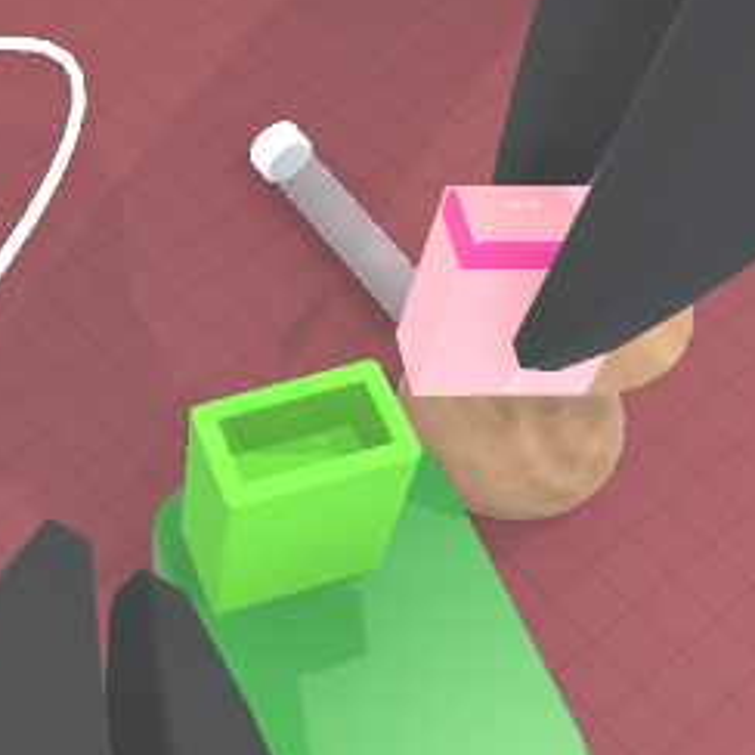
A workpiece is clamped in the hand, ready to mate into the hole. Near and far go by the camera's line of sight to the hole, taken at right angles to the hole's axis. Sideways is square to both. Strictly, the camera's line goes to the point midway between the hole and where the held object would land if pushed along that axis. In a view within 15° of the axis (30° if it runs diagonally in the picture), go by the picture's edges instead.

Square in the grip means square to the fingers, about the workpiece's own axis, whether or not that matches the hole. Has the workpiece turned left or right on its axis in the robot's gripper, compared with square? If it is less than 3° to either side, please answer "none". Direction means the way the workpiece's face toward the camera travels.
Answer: none
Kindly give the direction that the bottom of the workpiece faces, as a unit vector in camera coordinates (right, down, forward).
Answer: [-0.05, 0.63, 0.77]
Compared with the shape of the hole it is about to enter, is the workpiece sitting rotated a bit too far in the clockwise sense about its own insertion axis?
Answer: Yes
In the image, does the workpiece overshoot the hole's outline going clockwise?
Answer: Yes.
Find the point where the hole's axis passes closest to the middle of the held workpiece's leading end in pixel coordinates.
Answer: (322, 354)
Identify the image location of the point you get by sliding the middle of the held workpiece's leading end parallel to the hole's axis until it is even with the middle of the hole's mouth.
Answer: (456, 442)
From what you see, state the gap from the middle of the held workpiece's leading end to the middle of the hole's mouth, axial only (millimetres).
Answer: 25
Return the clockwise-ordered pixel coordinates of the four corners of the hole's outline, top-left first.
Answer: (216, 420), (364, 380), (395, 442), (242, 484)
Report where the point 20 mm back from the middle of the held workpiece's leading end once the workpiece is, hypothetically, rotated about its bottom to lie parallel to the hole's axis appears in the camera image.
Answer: (517, 295)
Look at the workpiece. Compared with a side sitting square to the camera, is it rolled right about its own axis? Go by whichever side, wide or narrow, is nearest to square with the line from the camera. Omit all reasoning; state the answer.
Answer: yes
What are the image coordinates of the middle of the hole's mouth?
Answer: (305, 431)
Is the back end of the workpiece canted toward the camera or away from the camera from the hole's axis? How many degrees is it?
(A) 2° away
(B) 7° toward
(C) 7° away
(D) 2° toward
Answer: C
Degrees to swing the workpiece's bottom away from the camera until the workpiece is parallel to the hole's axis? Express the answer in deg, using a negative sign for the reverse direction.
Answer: 7
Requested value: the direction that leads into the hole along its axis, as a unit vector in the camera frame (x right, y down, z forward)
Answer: [0.01, 0.55, 0.84]
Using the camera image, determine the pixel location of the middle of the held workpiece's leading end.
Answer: (487, 366)
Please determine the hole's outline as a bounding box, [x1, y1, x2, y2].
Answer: [216, 380, 395, 484]
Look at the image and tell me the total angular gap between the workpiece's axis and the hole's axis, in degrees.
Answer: 7
